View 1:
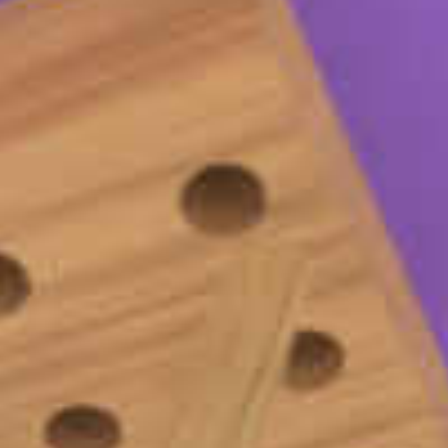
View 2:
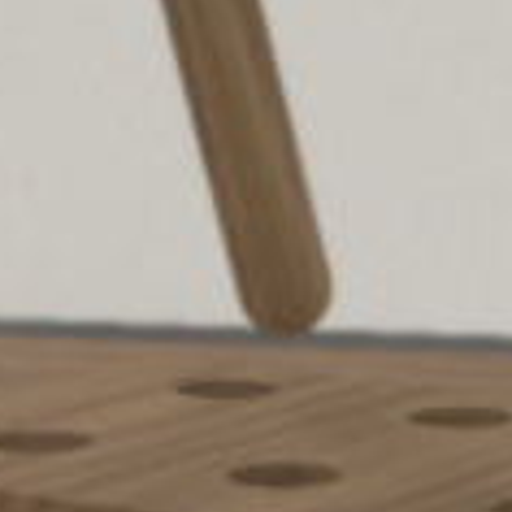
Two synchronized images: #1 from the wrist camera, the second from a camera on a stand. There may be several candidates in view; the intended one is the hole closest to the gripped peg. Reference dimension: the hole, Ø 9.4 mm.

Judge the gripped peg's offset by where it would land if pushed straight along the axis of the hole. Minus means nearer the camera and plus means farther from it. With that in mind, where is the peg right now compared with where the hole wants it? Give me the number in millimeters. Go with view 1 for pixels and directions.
+4 mm
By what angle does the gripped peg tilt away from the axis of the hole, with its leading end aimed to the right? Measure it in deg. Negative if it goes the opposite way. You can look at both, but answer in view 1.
17
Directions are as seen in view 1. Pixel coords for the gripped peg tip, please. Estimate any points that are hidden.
(277, 254)
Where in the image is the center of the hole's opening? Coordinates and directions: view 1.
(223, 200)
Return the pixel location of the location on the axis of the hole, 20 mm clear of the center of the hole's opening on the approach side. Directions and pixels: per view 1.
(234, 320)
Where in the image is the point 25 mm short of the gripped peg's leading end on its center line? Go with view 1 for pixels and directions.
(219, 412)
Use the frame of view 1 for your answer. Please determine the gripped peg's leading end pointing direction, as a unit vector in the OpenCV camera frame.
[0.28, -0.47, 0.84]
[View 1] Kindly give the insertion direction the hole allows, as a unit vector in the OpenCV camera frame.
[0.00, -0.48, 0.87]
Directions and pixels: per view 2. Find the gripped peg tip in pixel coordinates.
(296, 332)
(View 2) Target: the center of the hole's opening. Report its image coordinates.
(226, 389)
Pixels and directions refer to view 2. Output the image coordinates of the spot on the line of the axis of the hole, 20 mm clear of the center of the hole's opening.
(226, 170)
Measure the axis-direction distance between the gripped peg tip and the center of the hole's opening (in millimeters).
5 mm
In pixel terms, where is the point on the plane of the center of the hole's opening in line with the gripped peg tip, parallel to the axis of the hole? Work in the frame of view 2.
(296, 388)
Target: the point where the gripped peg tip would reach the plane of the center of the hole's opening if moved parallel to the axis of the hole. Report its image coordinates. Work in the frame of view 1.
(273, 225)
